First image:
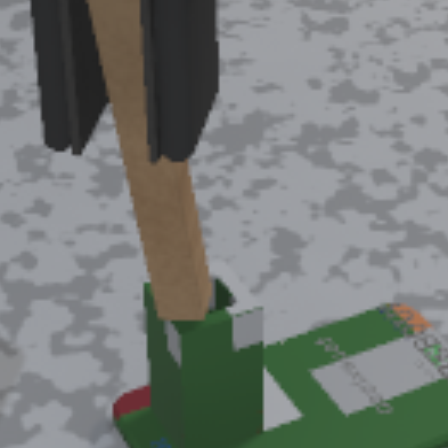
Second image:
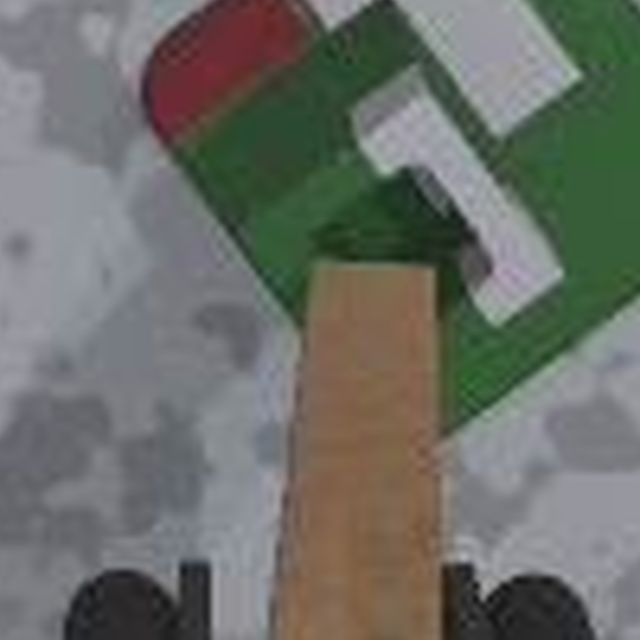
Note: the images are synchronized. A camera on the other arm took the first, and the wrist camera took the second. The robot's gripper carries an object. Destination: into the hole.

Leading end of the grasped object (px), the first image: (185, 303)
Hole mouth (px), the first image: (202, 295)
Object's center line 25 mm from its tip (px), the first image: (161, 190)
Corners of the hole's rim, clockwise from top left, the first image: (166, 288), (214, 273), (238, 302), (189, 318)
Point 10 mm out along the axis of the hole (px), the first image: (200, 249)
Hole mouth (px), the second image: (402, 257)
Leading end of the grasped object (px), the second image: (371, 322)
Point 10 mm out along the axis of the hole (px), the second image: (418, 317)
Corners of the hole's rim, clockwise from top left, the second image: (303, 242), (417, 158), (500, 272), (387, 356)
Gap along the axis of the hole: 1 mm
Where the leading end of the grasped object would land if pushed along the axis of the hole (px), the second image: (370, 316)
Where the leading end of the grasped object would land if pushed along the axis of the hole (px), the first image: (185, 308)
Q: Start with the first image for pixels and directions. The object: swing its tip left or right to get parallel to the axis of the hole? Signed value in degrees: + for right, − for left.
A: -7
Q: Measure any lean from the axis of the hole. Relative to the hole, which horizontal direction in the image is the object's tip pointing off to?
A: Right
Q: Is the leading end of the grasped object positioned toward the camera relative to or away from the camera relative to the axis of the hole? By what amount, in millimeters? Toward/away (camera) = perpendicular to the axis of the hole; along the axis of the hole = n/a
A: 3 mm toward
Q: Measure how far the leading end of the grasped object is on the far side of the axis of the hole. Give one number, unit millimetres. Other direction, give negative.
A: -3
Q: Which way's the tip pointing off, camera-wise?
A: Away from the camera.
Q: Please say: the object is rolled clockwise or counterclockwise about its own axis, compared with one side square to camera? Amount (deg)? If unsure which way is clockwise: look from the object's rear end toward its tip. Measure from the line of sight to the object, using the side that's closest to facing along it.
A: Unclear from this view: somewhere between 42 degrees clockwise and 14 degrees clockwise. A closer look or another angle would help.
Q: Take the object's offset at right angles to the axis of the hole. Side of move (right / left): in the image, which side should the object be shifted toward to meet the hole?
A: Right
